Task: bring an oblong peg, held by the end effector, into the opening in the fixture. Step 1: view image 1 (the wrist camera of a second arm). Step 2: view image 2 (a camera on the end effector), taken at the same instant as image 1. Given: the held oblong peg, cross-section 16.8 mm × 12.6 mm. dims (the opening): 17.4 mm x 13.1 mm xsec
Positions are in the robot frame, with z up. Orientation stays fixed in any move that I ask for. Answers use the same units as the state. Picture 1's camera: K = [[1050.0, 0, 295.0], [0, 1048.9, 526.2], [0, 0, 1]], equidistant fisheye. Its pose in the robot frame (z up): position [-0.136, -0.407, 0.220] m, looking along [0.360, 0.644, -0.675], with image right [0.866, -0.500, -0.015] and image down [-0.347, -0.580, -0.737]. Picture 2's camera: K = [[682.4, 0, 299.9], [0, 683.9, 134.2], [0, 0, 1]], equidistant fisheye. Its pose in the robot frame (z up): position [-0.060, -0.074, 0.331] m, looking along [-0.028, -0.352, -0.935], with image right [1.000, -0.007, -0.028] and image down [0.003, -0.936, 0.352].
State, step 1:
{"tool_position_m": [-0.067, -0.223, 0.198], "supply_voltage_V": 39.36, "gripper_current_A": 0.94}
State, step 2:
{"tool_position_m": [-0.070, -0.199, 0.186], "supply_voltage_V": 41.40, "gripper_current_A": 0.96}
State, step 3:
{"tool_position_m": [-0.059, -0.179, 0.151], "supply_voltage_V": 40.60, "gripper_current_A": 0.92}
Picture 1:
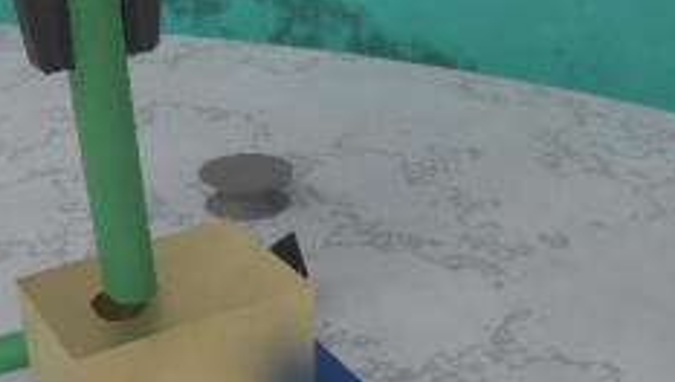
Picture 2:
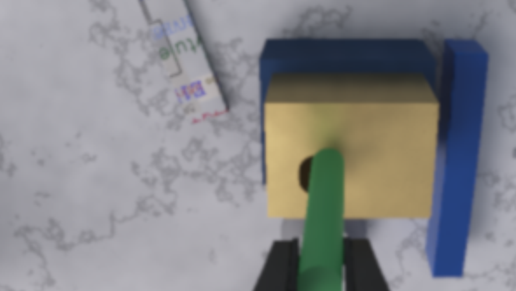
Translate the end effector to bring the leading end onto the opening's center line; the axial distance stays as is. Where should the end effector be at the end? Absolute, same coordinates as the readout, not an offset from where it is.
[-0.064, -0.183, 0.151]
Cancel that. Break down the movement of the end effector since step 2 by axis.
[0.011, 0.020, -0.035]
